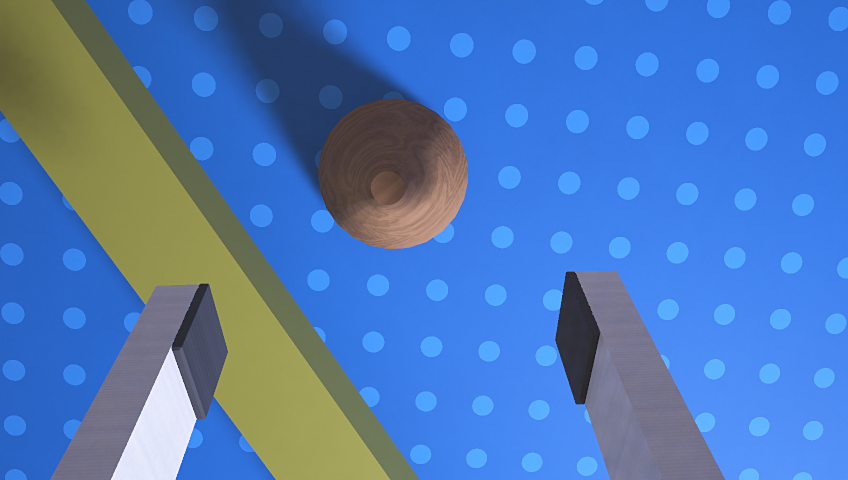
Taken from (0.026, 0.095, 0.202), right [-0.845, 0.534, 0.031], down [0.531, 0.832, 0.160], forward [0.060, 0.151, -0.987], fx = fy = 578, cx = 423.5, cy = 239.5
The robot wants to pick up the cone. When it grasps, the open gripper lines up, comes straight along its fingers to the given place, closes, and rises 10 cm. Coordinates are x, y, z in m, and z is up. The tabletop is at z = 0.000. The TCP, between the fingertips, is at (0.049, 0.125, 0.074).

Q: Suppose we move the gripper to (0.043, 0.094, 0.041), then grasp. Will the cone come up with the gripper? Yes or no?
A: Yes

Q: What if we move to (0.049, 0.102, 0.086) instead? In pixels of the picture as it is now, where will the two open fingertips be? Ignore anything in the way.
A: (134, 244) and (520, 232)
